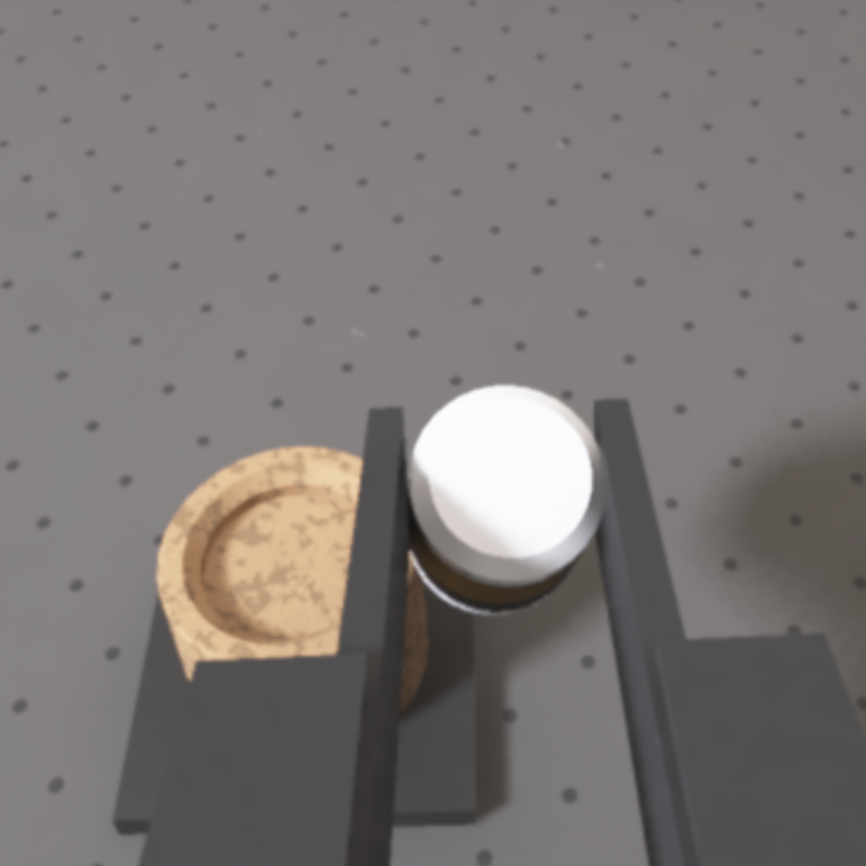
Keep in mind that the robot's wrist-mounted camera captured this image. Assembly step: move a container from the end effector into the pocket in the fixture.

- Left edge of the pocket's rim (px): (197, 562)
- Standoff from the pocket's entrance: 0.94 cm

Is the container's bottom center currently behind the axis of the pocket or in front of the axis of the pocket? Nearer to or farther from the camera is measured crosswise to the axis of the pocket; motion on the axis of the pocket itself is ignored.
In front

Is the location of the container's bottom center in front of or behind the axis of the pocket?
In front
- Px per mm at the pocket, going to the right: 7.8
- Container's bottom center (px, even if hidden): (493, 528)
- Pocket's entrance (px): (288, 548)
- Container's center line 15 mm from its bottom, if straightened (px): (490, 452)
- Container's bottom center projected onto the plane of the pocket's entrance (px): (494, 570)

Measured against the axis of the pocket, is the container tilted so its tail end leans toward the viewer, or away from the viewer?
Toward

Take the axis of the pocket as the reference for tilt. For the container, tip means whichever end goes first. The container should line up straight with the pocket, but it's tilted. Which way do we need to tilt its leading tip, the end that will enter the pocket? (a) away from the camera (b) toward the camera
b
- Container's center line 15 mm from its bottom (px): (503, 496)

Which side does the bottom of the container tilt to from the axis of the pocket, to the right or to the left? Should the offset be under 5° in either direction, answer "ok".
ok

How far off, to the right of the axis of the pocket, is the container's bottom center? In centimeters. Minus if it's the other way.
2.57

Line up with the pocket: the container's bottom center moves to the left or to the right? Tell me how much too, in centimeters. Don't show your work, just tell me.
2.57 cm left
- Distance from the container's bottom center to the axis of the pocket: 2.69 cm
